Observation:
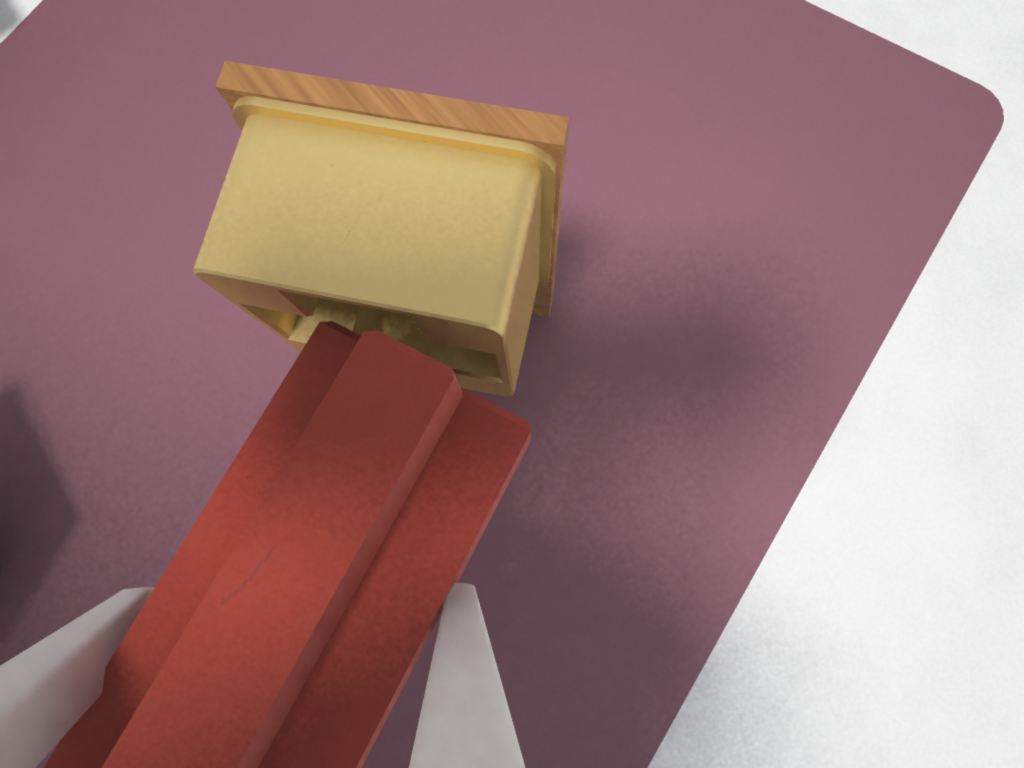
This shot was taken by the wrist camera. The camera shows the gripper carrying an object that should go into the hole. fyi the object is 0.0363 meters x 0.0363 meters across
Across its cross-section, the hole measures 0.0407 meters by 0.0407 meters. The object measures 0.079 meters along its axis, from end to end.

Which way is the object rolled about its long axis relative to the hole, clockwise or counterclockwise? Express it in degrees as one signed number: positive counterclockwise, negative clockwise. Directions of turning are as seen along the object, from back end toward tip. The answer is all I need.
-1

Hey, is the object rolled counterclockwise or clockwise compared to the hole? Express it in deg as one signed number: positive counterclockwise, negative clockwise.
-1

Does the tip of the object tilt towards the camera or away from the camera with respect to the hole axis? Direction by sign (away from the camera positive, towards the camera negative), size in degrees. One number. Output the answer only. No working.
-4

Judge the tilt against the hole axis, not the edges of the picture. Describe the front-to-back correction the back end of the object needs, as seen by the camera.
Leaning toward the camera

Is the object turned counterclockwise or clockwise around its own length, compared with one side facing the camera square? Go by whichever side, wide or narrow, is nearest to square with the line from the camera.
counterclockwise

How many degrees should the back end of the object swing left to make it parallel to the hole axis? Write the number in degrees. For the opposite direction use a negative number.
-15

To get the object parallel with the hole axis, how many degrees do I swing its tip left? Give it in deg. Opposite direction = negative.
15

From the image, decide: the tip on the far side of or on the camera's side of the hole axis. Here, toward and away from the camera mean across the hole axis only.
camera's side

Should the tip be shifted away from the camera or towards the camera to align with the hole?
away

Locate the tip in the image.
[433, 378]

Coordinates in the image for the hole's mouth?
[381, 346]

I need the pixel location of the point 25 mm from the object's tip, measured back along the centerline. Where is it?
[353, 520]

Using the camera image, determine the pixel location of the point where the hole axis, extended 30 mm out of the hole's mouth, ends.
[333, 521]

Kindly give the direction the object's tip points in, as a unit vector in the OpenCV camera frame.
[0.46, -0.87, 0.19]

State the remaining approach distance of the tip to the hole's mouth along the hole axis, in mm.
5 mm

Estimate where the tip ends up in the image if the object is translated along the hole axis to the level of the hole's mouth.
[440, 350]
